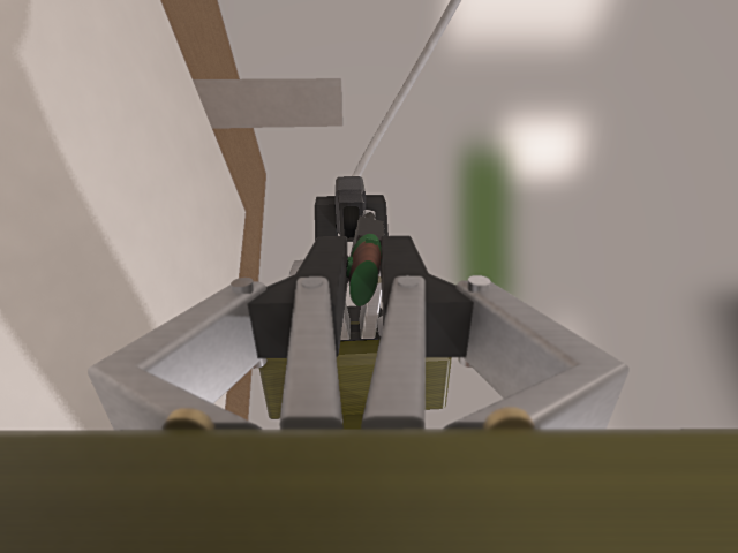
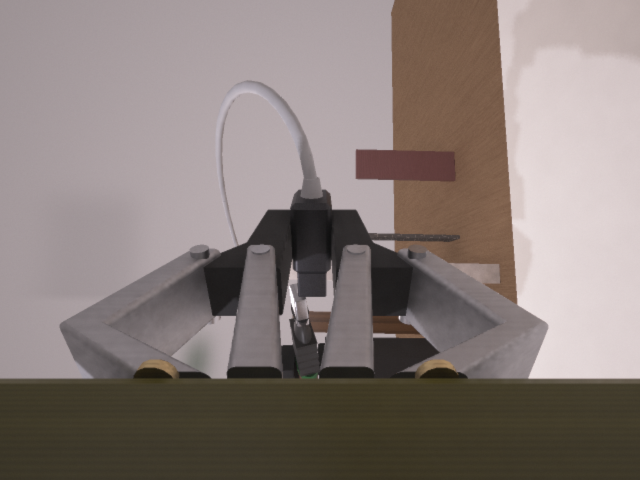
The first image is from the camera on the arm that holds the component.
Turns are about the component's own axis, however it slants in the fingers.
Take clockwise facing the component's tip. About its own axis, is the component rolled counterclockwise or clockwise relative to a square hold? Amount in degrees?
Counterclockwise, 14.2°
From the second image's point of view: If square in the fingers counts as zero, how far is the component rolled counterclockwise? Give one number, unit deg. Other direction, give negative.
14.2
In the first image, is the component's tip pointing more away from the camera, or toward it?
Away
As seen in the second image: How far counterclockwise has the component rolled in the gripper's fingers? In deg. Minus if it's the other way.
14.2
